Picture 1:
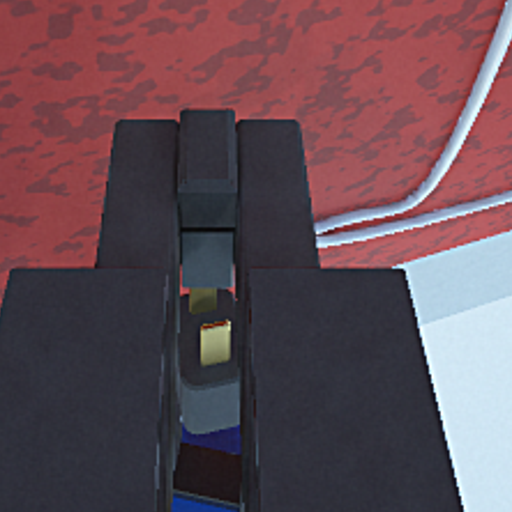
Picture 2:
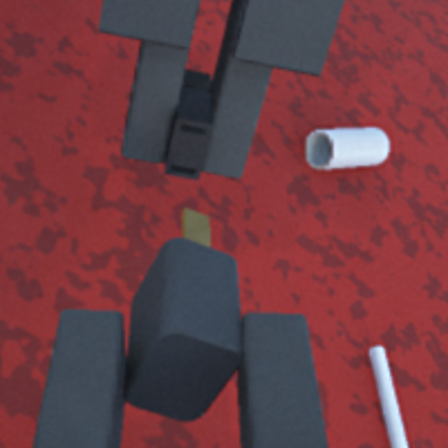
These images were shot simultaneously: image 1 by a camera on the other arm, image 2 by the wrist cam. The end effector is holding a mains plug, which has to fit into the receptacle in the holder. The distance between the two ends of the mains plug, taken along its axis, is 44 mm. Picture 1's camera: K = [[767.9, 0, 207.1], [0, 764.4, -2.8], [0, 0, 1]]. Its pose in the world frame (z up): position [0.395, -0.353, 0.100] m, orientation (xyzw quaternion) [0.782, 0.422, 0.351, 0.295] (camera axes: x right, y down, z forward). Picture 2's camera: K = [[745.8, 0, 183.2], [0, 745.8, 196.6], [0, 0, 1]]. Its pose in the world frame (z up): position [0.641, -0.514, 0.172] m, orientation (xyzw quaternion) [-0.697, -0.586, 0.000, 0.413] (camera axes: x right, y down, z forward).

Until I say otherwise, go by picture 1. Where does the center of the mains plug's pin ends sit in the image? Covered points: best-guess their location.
[209, 298]
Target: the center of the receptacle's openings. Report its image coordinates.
[207, 245]
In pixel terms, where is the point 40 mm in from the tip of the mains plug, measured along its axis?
[208, 376]
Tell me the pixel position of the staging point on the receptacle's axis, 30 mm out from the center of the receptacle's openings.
[207, 320]
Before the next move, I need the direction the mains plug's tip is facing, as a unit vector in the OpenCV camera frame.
[0.00, -0.76, -0.65]
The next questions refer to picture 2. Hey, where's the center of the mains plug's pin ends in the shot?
[184, 233]
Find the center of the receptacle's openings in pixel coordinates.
[188, 150]
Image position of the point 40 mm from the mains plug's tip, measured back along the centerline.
[182, 362]
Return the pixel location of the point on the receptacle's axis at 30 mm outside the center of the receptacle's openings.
[187, 218]
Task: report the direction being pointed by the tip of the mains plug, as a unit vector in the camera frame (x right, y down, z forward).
[0.01, -0.58, 0.82]
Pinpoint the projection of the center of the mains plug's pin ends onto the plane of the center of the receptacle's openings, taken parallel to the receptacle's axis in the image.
[185, 165]
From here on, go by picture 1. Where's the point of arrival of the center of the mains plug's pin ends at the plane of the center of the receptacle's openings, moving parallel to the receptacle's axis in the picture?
[209, 224]
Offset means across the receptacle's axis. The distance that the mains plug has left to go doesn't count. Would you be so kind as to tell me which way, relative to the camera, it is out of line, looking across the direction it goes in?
Away from the camera
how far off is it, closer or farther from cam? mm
farther, 4.7 mm
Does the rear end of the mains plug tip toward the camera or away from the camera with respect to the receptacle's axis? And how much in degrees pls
0°
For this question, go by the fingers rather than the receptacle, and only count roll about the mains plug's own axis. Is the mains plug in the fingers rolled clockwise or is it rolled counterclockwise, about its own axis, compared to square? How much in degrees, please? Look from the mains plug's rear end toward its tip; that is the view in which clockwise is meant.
clockwise, 24°
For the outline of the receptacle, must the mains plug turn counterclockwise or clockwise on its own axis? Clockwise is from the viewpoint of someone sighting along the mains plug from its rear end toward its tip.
counterclockwise
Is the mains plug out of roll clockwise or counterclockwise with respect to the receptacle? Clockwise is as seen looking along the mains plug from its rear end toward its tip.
clockwise
